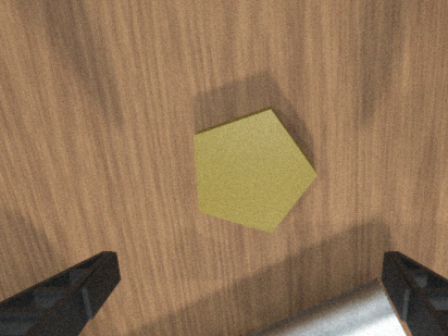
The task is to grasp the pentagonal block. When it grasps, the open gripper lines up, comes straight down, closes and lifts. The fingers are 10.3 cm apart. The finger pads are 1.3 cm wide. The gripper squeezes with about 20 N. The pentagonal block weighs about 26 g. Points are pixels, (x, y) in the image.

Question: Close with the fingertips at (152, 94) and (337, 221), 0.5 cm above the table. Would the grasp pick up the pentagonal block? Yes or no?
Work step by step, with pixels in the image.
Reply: Way in: clear.
The fingers overlap it by 0.8 cm from their tips.
Width at the pads: 5.3 cm
Once gripped, the pads press on it head-on.
Weight: about 26 g
Center of mass: (251, 171), 0.4 cm horizontally from the middle of where it's gripped
The pads can hold that.
Answer: Yes
